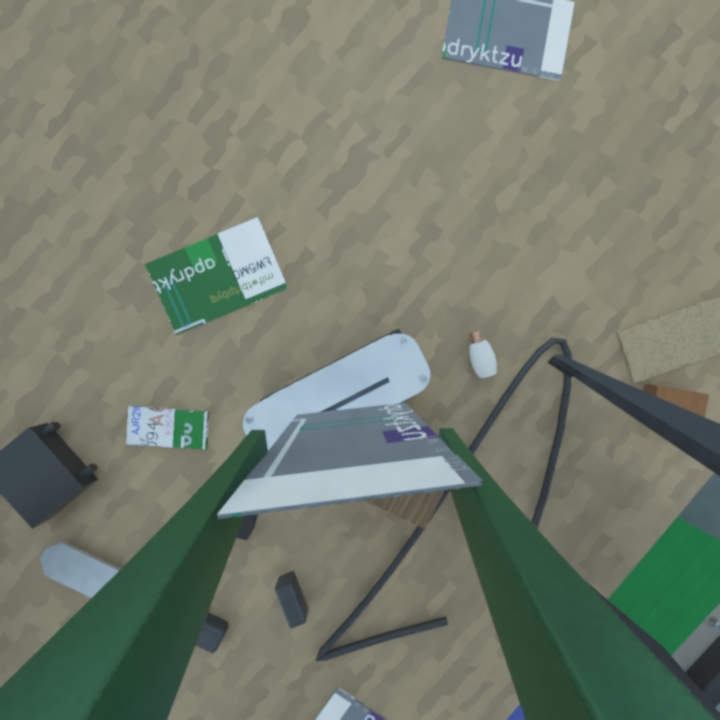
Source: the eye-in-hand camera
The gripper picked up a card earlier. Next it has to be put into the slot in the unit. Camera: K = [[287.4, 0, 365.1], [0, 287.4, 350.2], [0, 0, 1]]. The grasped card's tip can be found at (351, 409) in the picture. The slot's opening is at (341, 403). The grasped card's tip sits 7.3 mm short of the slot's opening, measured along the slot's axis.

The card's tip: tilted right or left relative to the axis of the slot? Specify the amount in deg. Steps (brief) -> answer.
Tip at (351, 409)
50 mm back along its center line: (352, 441)
If it were straight, that would be at (346, 445)
The difference has a component of 5.3 px right
At about 3.07 px/mm, that's 5.3 / 3.07 = 1.7 mm
Its rear end leans asin(1.7 / 50) = 2° that way, so its tip points left
Answer: Left, 2°
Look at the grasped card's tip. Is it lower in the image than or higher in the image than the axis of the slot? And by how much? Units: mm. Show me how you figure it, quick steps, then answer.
Tip at (351, 409), slot at (341, 403)
Gap along the axis ≈ 7.3 mm
Pushed straight in, it lands at (351, 405)
Its miss has a component of 2.3 px toward the bottom of the picture
Scale that way ≈ 1.89 px/mm
Offset = 2.3 / 1.89 = 1.2 mm
Answer: Lower, 1.2 mm
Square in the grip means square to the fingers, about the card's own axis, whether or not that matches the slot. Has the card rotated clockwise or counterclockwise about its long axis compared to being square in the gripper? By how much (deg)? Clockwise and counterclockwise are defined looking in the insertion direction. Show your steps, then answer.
Across its tip, its midline runs from (299, 414) to (401, 403)
Square in the fingers, that would run from (299, 410) to (402, 408)
So it's rolled about 5° counterclockwise
Answer: Counterclockwise, 5°
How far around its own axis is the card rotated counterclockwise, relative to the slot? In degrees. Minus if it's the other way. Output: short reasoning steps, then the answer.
Across its tip, its midline runs from (299, 414) to (401, 403)
Matched to the slot, that would run from (305, 433) to (396, 385)
So it's rolled about 22° clockwise
Answer: -22
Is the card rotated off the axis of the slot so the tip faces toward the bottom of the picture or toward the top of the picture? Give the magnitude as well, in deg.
Down, 1°
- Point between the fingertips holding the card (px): (353, 439)
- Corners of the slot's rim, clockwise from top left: (292, 425), (387, 376), (390, 381), (295, 430)
